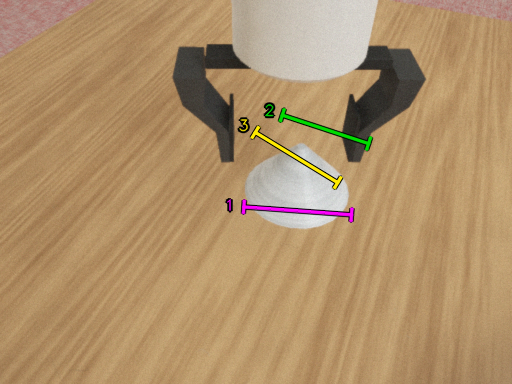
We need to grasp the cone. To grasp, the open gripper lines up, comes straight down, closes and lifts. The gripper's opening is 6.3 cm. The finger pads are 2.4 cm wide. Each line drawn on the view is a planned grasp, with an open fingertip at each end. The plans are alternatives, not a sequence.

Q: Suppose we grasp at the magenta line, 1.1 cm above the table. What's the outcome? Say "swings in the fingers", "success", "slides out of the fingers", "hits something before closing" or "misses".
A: slides out of the fingers

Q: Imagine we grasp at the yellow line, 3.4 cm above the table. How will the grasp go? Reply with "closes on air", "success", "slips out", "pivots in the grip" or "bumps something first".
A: slips out
